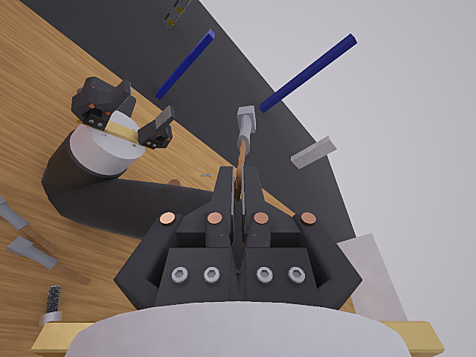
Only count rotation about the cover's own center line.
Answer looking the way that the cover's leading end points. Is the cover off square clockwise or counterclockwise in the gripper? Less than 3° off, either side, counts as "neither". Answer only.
counterclockwise
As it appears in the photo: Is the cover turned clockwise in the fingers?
no
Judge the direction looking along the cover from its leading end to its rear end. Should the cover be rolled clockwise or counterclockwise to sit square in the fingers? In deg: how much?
9° counterclockwise
